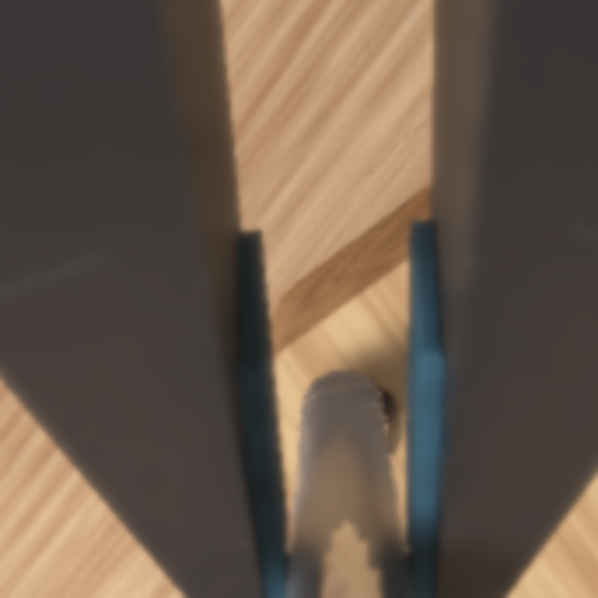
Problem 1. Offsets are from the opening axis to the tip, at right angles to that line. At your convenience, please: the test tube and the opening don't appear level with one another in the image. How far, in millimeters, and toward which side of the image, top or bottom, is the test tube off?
Toward the top, 3 mm
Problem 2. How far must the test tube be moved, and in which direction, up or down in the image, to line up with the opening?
3 mm down
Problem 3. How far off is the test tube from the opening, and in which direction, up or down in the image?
3 mm up
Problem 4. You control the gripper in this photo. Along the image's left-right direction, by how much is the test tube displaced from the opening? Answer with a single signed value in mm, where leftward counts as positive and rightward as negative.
+2 mm
